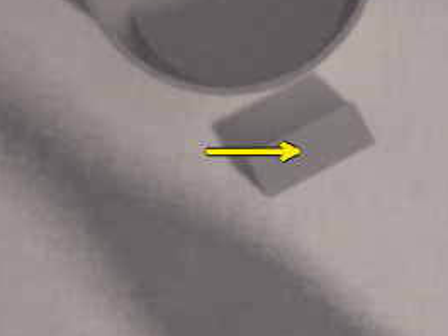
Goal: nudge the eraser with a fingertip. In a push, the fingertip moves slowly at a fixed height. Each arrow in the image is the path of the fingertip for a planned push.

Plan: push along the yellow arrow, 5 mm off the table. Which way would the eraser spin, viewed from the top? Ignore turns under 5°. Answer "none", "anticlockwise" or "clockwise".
anticlockwise
